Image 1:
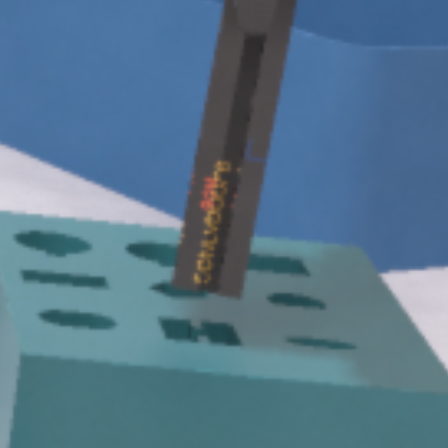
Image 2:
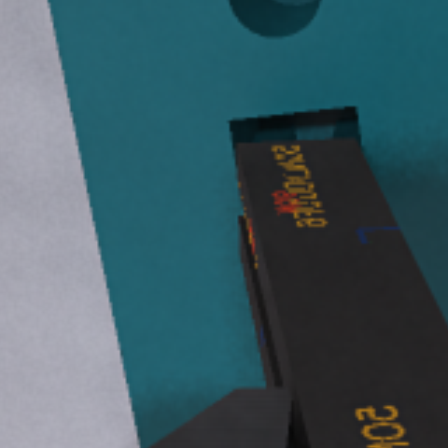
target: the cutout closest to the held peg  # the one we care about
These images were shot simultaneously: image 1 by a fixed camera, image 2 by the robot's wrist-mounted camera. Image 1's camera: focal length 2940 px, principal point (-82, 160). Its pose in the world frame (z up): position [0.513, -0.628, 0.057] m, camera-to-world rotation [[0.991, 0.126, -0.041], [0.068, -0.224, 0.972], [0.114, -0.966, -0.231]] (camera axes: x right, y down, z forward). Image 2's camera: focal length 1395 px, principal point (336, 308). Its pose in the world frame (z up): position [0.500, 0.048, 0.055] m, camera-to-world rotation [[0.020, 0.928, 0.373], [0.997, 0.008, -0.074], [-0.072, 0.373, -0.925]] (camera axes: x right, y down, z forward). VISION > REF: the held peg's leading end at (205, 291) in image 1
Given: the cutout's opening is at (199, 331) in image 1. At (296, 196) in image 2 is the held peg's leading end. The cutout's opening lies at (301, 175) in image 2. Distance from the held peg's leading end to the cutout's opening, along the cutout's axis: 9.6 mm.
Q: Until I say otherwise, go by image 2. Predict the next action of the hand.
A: Tilt the held peg's back end 13° left, pivoting on its tip. Turn it 7° counterclockwise, as seen from its back end. Then guide it straight in.
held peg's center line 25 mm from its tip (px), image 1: (225, 184)
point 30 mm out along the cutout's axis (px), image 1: (217, 206)
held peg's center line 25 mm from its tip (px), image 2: (321, 271)
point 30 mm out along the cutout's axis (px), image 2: (277, 247)
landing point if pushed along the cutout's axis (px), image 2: (303, 176)
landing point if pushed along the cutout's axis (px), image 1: (200, 331)

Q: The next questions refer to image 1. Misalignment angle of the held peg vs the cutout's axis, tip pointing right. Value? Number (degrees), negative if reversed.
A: -3

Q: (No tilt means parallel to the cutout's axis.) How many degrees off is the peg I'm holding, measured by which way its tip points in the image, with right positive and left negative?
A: -3°
